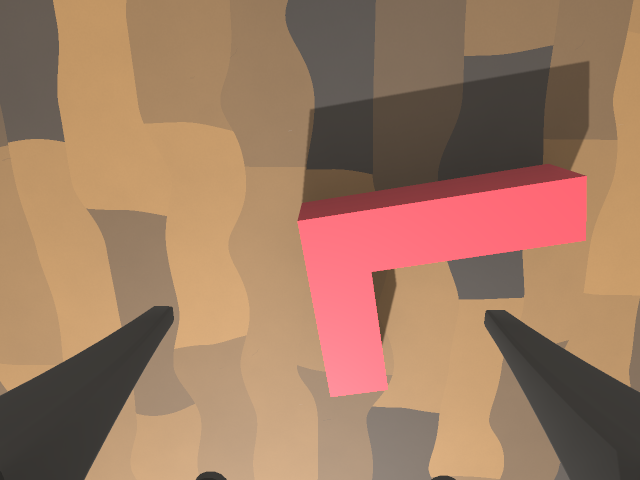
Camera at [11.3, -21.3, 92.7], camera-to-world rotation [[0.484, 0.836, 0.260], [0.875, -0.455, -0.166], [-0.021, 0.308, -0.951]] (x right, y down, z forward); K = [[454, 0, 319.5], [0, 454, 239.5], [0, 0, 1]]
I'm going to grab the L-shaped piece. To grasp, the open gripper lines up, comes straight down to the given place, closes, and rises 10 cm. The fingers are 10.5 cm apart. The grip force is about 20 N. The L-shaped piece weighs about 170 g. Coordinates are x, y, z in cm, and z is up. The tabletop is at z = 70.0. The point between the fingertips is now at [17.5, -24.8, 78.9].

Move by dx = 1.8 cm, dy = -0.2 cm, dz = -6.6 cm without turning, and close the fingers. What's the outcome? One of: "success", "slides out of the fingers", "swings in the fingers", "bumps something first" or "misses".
success

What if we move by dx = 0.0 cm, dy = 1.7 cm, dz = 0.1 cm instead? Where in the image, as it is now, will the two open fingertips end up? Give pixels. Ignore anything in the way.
[214, 293] and [535, 296]

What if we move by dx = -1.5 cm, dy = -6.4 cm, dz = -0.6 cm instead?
[13, 347] and [298, 350]
